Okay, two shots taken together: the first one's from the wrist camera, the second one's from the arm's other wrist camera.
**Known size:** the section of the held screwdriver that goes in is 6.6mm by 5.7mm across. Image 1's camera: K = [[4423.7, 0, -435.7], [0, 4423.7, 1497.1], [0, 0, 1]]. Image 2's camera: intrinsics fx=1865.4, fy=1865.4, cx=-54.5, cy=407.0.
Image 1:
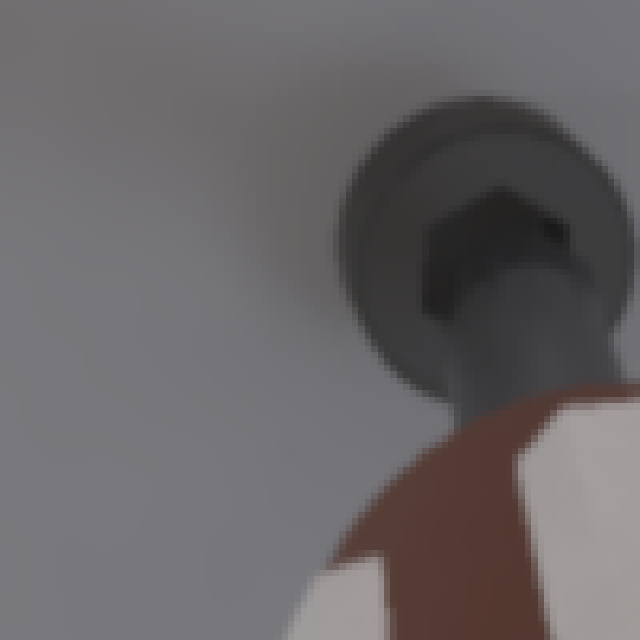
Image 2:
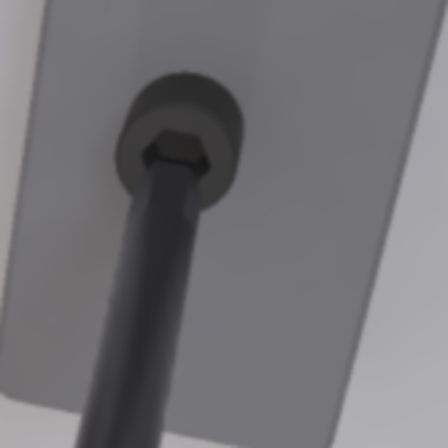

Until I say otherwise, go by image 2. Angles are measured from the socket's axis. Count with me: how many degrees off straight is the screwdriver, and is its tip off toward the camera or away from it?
4 degrees, toward the camera.
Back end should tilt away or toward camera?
toward
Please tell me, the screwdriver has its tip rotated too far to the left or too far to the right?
Too far to the left.
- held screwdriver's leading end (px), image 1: (514, 298)
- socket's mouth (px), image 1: (495, 269)
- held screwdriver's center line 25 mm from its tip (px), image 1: (547, 434)
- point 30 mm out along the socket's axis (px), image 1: (592, 402)
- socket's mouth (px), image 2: (175, 161)
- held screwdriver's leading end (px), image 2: (169, 188)
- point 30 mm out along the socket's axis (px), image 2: (138, 292)
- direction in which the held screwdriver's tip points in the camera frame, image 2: [0.19, -0.56, 0.81]
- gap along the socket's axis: 6.9 mm
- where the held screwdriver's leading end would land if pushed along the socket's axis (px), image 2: (176, 161)
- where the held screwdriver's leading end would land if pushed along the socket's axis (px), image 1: (495, 271)
